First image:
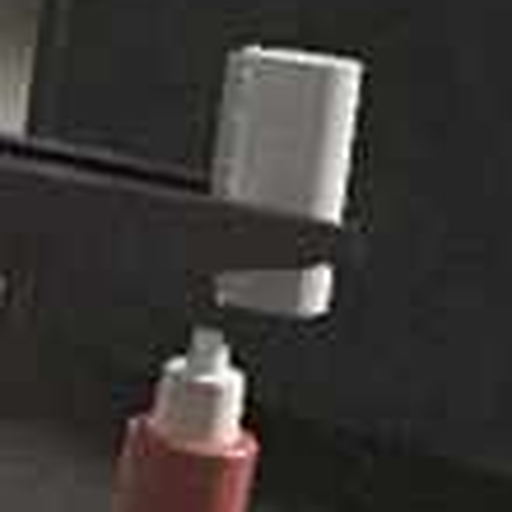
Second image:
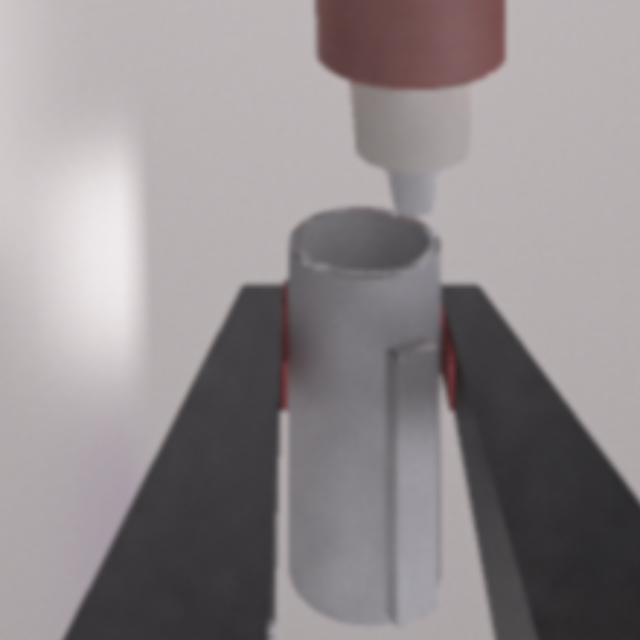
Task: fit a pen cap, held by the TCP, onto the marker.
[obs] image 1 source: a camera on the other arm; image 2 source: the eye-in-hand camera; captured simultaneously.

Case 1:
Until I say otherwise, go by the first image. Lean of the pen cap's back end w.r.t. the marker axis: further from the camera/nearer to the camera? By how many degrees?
Nearer, 2°
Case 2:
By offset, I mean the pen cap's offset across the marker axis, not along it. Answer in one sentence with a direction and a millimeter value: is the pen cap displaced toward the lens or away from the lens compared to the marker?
It is displaced 3 mm toward the lens.
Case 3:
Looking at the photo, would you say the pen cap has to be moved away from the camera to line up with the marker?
Yes
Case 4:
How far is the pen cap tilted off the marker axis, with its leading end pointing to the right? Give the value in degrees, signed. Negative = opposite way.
1
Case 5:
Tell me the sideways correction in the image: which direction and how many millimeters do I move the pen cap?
Left, 9 mm
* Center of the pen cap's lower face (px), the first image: (269, 301)
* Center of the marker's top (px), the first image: (211, 331)
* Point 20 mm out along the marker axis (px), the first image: (230, 212)
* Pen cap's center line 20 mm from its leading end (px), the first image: (286, 180)
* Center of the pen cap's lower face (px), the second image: (364, 238)
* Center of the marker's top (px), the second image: (413, 208)
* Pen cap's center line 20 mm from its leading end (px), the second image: (364, 403)
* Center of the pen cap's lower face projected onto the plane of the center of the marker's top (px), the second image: (362, 180)
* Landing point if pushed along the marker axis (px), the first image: (261, 344)
